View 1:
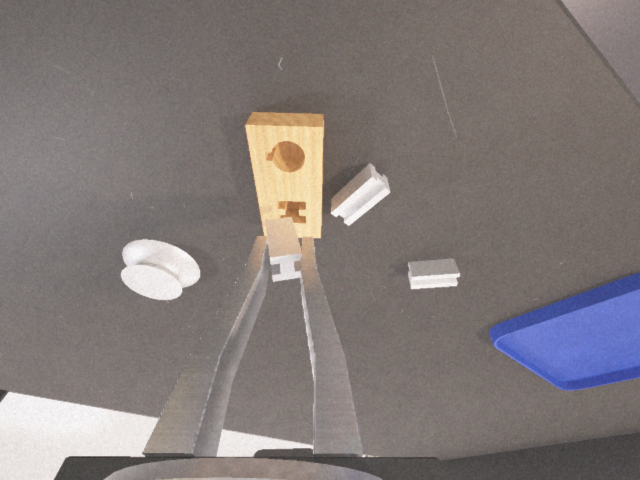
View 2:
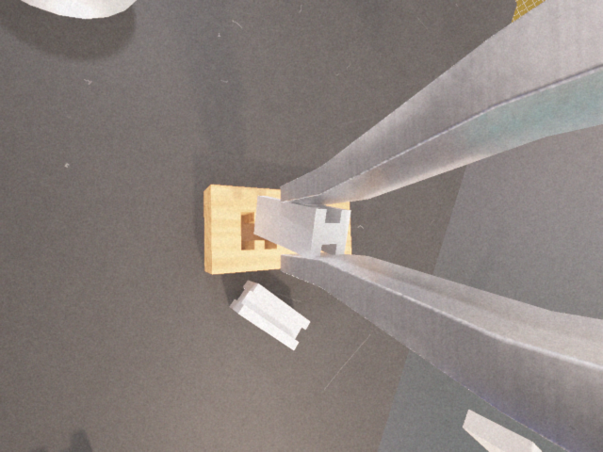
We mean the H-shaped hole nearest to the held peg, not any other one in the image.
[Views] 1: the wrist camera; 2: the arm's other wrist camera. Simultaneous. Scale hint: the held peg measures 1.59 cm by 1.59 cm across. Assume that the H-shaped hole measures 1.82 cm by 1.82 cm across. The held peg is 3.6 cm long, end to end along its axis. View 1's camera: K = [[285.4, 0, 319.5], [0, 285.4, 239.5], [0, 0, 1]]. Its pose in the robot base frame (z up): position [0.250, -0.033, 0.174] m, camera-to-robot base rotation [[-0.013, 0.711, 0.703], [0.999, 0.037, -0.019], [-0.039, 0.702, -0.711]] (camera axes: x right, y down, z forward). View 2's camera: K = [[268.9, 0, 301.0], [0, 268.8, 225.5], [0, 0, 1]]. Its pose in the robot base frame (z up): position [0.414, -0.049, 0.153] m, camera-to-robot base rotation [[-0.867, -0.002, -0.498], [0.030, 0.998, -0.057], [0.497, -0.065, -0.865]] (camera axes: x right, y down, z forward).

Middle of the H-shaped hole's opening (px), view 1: (292, 212)
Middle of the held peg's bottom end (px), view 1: (279, 229)
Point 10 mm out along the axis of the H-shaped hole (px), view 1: (290, 222)
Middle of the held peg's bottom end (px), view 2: (272, 215)
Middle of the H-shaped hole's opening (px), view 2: (259, 230)
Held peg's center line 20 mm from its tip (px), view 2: (300, 224)
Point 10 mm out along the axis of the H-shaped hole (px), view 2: (267, 229)
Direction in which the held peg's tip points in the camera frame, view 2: [-0.62, -0.20, 0.76]
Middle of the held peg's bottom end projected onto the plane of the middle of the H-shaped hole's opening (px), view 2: (258, 218)
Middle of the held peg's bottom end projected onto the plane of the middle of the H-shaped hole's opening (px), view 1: (282, 212)

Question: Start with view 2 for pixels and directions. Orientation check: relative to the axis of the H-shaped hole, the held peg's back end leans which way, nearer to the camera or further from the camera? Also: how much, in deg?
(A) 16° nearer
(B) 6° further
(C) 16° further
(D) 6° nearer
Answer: B

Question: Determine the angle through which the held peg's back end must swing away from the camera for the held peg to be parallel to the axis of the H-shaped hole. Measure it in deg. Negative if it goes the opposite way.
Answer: -6

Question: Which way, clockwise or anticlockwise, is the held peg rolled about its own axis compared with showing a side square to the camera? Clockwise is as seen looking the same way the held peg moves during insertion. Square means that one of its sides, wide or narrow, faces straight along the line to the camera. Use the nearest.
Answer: Anticlockwise

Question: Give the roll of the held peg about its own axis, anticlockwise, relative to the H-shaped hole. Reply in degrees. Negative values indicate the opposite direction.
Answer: 0

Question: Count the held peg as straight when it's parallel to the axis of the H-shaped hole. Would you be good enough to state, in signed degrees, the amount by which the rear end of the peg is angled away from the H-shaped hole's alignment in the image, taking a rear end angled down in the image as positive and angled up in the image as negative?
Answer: +16°

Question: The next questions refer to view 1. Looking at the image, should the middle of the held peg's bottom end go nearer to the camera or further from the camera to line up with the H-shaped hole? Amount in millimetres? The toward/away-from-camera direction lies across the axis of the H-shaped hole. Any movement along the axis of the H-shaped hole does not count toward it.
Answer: 2 mm nearer
